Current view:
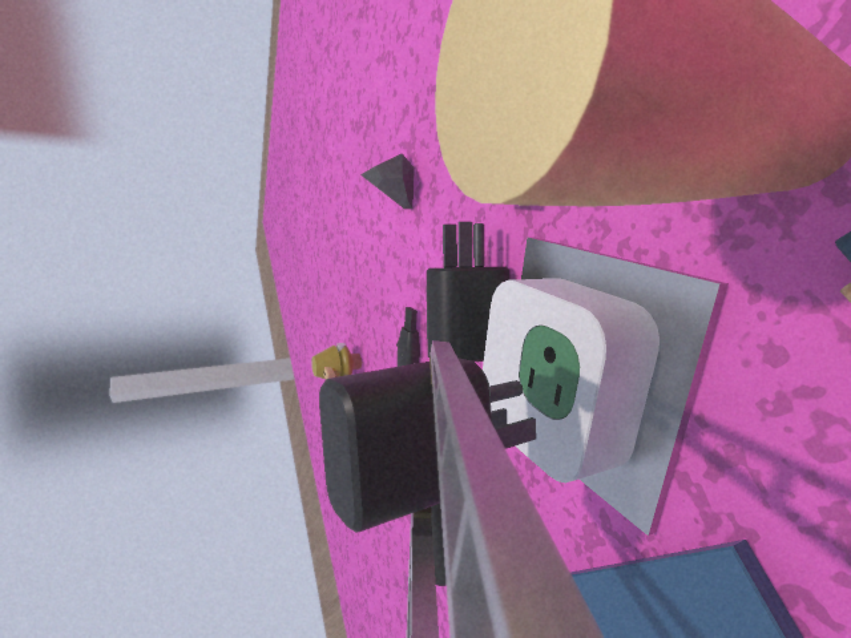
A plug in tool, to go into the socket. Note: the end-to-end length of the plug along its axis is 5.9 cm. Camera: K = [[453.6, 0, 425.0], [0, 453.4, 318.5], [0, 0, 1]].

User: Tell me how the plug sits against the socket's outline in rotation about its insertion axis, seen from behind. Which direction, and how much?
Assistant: Counterclockwise, 15.0 degrees
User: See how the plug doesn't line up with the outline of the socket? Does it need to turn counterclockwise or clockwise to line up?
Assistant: clockwise
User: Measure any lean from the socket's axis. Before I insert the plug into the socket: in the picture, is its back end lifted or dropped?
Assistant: Dropped
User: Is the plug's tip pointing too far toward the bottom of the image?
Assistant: No
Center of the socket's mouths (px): (546, 371)
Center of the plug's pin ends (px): (519, 406)
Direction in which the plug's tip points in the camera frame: [0.86, -0.10, 0.51]
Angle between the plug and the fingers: 60.9 deg
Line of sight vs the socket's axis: 49.2 deg
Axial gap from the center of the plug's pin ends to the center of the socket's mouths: 12 mm
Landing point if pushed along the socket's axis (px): (549, 400)
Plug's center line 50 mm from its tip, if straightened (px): (364, 437)
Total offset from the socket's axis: 9 mm
